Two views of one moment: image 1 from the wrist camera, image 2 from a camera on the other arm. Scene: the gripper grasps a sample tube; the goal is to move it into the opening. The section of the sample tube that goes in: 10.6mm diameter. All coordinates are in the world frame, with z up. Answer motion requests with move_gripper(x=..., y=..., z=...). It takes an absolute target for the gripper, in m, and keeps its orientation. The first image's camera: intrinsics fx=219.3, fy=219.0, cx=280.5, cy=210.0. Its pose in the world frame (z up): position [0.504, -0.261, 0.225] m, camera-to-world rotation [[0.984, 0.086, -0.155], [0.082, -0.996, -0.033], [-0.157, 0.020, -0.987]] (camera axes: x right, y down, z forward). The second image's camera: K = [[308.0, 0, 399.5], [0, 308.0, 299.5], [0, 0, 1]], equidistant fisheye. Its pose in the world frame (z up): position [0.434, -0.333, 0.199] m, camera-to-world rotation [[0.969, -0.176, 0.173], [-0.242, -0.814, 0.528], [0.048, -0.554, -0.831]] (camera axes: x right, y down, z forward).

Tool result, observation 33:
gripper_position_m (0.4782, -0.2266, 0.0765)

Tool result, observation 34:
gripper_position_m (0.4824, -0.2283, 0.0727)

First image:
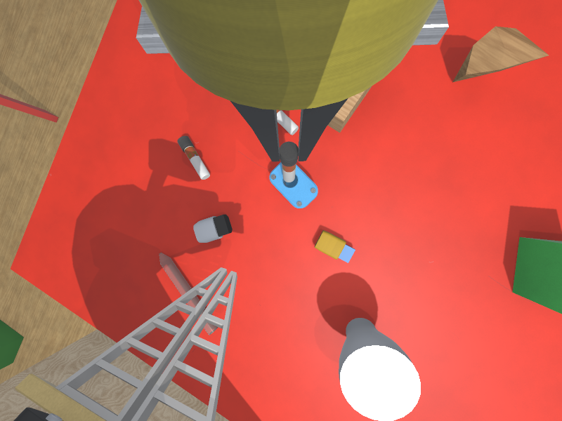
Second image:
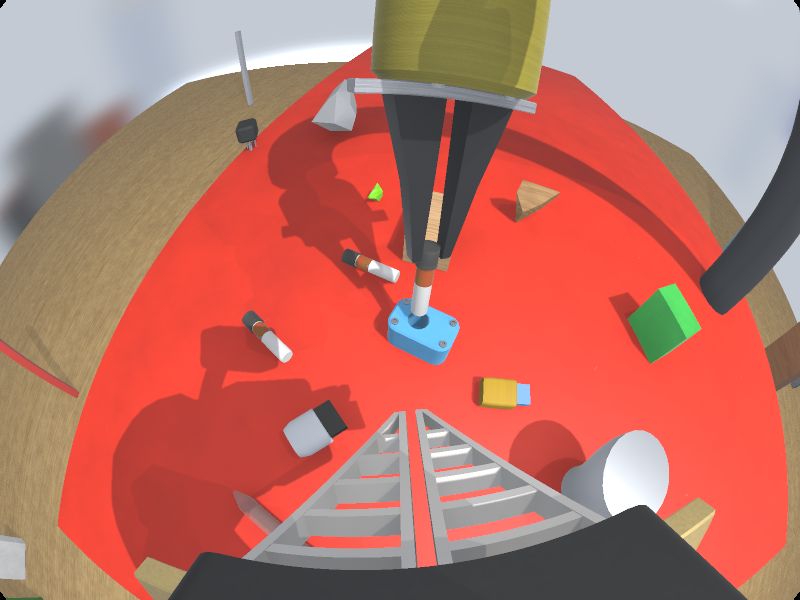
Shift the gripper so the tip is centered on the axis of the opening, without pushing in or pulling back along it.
move_gripper(x=0.4826, y=-0.2298, z=0.0727)

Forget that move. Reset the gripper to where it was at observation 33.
move_gripper(x=0.4782, y=-0.2266, z=0.0765)
